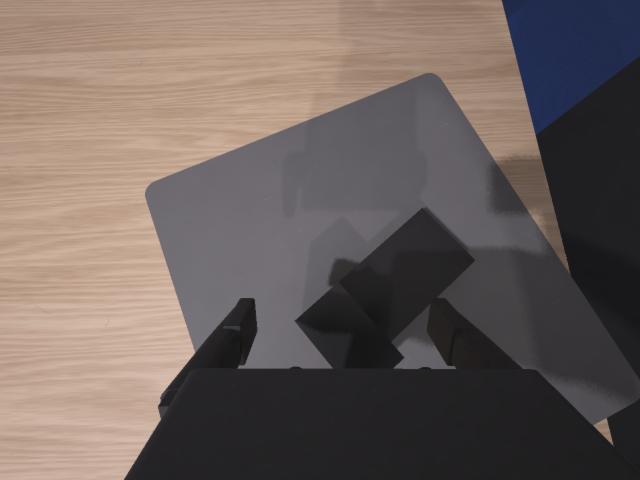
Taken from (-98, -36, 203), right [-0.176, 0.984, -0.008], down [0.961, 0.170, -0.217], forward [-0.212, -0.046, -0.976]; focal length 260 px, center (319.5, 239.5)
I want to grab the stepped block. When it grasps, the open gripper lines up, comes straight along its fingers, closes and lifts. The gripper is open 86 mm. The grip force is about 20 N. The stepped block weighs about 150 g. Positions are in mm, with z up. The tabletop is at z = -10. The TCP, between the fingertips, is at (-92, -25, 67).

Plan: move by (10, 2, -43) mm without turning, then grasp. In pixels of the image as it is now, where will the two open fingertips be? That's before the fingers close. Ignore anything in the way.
(272, 327) and (403, 327)

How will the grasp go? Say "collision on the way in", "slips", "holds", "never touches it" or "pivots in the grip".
holds

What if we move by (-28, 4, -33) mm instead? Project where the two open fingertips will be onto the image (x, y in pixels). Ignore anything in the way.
(284, 268) and (418, 268)

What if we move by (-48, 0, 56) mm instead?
(248, 178) and (508, 177)

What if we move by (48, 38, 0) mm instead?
(313, 438) and (503, 439)

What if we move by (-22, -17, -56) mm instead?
(259, 276) and (377, 276)

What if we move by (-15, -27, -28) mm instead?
(230, 279) and (368, 279)

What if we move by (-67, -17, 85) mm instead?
(161, 40) and (521, 37)

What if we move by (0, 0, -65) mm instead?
(277, 309) and (393, 309)

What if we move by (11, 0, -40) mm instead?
(267, 329) and (401, 329)
